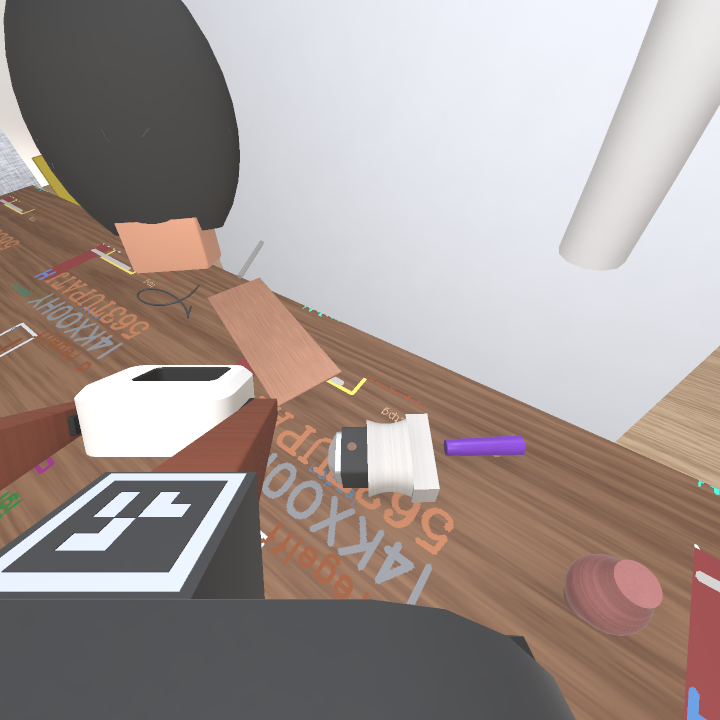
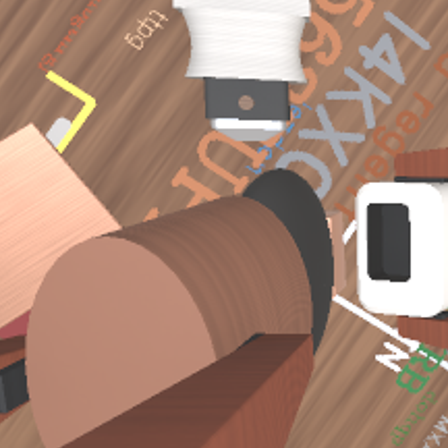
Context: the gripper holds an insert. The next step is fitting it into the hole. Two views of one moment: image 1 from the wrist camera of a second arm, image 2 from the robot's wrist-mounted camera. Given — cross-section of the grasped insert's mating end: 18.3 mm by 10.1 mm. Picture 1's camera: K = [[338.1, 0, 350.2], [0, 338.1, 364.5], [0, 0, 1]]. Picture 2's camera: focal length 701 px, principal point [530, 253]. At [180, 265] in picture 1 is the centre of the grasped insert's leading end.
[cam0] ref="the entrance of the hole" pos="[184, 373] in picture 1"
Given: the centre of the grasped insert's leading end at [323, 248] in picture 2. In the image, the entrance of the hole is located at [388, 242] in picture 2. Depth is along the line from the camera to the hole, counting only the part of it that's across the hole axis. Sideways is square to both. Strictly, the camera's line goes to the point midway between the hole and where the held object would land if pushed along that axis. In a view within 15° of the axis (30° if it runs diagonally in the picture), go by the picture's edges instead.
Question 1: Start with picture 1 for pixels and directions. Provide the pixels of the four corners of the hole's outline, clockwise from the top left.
[130, 380], [158, 367], [231, 367], [214, 380]

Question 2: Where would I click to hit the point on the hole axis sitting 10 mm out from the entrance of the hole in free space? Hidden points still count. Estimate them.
[179, 336]

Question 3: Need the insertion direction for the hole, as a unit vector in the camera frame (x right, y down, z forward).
[0.00, 0.97, 0.25]

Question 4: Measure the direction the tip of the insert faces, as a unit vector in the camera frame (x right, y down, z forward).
[0.06, 0.84, 0.54]

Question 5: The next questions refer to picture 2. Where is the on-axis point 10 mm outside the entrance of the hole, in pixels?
[369, 246]

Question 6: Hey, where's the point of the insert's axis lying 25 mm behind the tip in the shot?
[289, 272]

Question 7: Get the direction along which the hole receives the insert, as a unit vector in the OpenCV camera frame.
[0.30, -0.13, 0.95]

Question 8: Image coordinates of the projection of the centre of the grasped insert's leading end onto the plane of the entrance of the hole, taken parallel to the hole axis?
[381, 236]

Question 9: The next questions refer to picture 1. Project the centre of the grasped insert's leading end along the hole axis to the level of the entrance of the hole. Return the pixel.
[193, 371]

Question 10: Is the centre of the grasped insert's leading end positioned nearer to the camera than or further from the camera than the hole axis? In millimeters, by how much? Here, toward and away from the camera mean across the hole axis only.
1 mm further

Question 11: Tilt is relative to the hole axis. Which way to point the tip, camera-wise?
Toward the camera.

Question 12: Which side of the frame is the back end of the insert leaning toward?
Left

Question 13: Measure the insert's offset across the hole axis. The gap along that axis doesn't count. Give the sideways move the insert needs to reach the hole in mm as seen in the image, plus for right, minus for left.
-2 mm

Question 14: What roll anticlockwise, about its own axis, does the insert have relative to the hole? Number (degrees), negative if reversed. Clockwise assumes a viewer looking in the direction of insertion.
0.0

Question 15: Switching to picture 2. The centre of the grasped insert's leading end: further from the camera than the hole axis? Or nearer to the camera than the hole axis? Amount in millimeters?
1 mm further

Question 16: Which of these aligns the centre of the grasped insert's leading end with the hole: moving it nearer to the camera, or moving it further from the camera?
nearer
